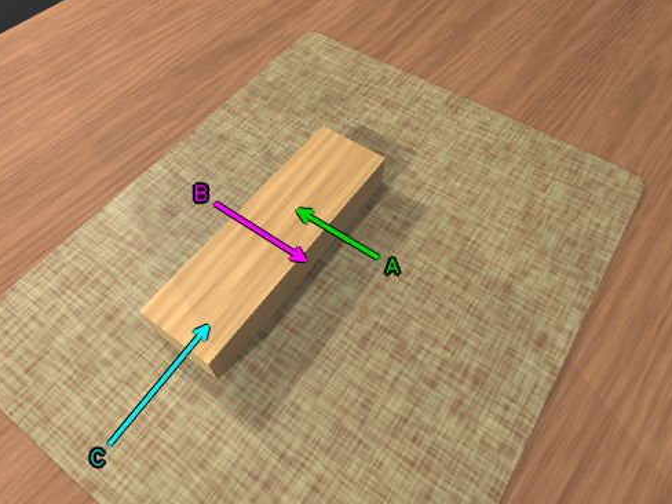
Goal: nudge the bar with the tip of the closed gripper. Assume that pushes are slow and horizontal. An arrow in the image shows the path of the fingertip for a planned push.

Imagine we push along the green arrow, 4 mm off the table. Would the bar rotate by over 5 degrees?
Yes.

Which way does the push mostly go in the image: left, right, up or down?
left

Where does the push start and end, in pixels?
From (377, 257) to (299, 210)
